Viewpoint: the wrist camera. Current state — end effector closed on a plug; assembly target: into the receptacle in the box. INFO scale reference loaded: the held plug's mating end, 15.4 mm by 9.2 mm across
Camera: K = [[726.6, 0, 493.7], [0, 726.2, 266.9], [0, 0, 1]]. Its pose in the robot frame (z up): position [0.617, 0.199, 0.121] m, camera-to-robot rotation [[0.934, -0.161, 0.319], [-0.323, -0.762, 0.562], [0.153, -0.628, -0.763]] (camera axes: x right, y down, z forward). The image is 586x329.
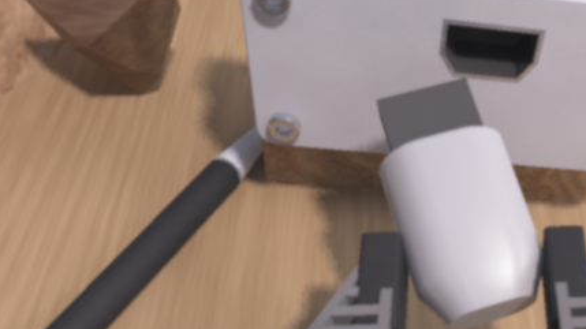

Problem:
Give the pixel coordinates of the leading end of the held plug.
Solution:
(422, 102)
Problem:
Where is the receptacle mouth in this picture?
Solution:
(490, 52)
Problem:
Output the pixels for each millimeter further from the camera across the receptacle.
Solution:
4.9
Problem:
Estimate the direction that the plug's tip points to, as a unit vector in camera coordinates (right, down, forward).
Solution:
[-0.31, -0.90, 0.30]
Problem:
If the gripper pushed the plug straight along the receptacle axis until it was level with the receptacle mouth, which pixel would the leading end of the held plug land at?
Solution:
(423, 71)
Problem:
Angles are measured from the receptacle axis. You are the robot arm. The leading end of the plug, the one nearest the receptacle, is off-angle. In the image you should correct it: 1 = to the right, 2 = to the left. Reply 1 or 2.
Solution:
1
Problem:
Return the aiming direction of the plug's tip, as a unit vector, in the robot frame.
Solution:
[-0.05, 0.96, 0.29]
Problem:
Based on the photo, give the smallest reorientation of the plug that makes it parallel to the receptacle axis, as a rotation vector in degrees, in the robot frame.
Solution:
[-16, 5, -19]
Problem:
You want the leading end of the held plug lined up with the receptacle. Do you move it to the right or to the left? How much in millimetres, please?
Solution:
12 mm right
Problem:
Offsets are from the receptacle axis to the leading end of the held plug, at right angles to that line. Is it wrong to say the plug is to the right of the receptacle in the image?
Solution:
Yes
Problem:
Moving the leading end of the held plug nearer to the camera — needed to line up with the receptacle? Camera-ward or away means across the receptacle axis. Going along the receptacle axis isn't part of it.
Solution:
yes
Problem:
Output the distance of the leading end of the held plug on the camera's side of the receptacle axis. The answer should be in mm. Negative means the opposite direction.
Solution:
-4
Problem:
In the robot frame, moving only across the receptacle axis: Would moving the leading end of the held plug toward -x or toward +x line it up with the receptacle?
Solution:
+x
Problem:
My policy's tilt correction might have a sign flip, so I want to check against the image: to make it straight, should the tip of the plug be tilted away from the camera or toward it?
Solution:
The tip should be tilted away from the camera.
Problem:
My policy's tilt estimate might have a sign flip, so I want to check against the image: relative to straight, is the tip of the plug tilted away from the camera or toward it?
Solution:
The tip is tilted toward the camera.
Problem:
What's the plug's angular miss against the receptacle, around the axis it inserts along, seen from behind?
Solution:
10 degrees counterclockwise
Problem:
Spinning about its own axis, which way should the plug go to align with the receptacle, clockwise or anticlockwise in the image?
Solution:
It should go clockwise.
